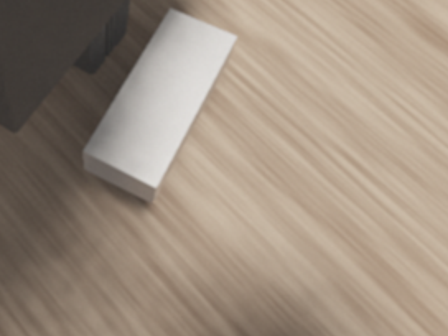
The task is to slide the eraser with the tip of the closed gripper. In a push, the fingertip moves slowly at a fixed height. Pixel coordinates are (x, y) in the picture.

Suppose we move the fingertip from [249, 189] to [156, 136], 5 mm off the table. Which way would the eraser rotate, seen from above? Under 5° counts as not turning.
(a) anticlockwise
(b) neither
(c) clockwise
c
